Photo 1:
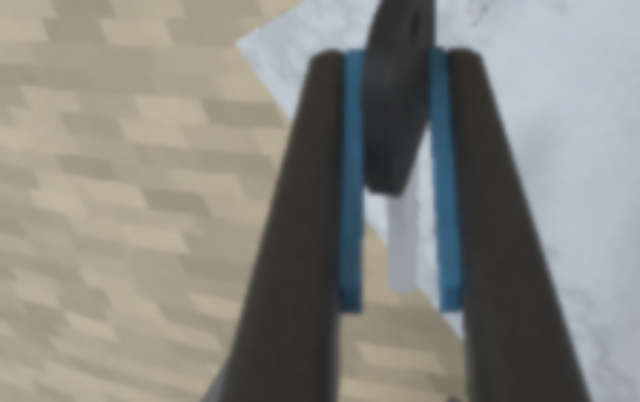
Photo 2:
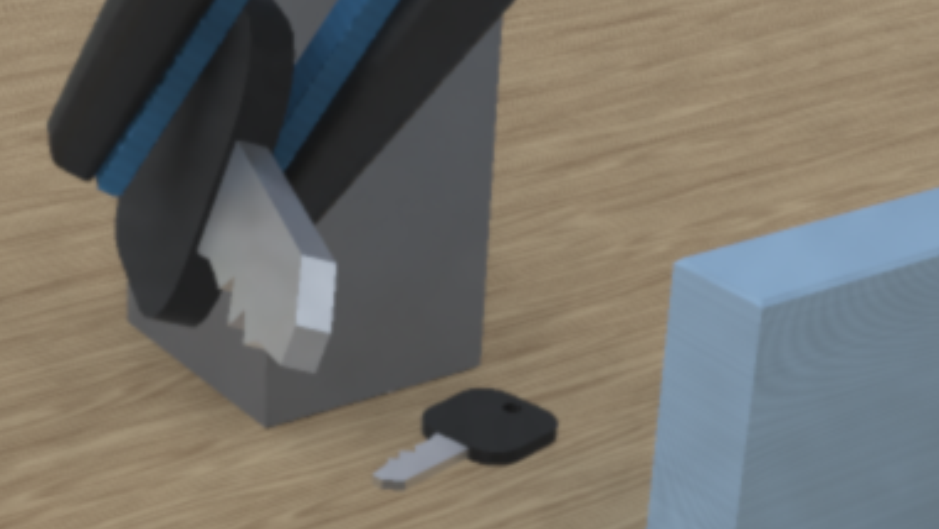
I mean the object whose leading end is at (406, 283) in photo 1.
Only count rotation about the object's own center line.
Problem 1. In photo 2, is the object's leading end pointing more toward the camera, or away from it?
Toward
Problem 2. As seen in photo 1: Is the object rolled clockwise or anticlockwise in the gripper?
Clockwise
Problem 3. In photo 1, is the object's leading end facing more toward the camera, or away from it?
Away
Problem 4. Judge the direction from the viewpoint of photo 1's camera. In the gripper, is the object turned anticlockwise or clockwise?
Clockwise
